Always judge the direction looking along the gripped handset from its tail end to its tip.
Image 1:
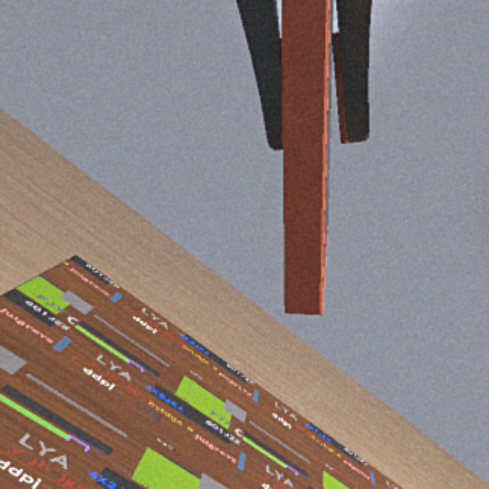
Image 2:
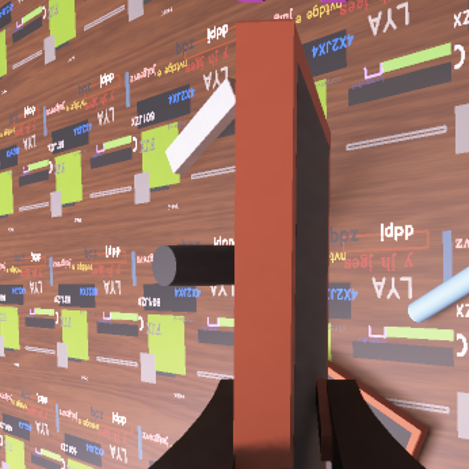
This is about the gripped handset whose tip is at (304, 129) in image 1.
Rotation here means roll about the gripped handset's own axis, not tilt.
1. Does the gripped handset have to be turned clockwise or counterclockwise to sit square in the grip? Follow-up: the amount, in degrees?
8° clockwise
